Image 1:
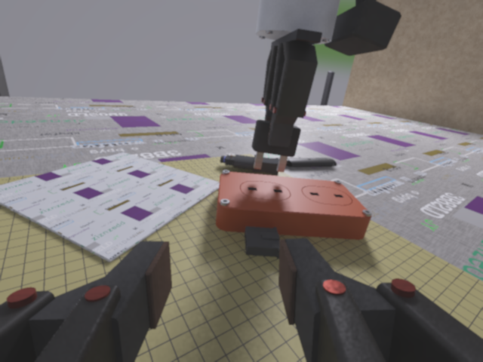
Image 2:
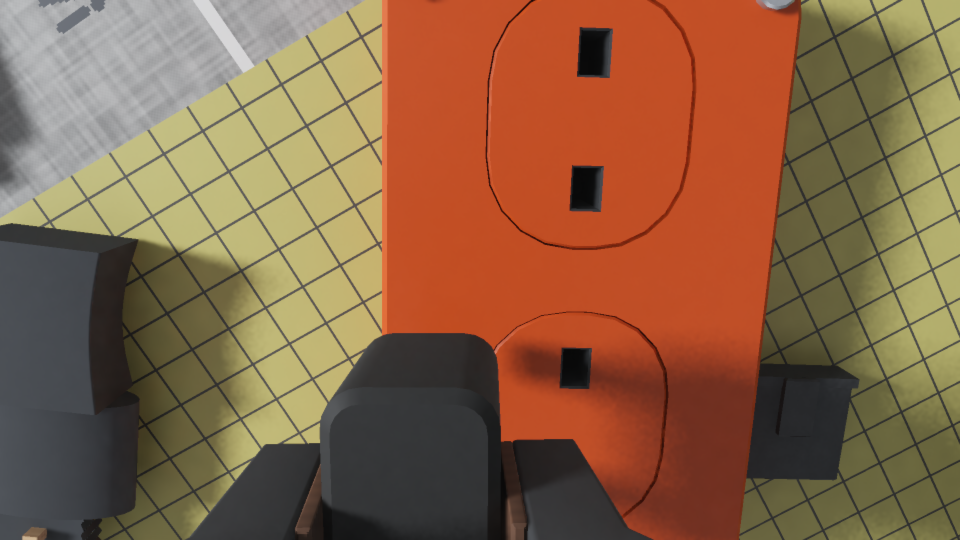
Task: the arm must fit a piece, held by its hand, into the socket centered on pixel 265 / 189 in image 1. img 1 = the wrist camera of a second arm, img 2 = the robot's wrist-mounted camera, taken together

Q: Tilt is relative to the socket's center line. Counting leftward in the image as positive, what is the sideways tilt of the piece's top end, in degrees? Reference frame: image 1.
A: -3°

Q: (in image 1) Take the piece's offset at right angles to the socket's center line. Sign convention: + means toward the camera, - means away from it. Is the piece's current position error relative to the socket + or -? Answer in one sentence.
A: The error is -.

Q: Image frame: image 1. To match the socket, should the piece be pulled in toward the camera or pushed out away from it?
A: Pulled in

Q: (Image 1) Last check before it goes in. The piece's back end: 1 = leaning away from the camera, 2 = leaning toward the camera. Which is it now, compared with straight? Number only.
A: 1
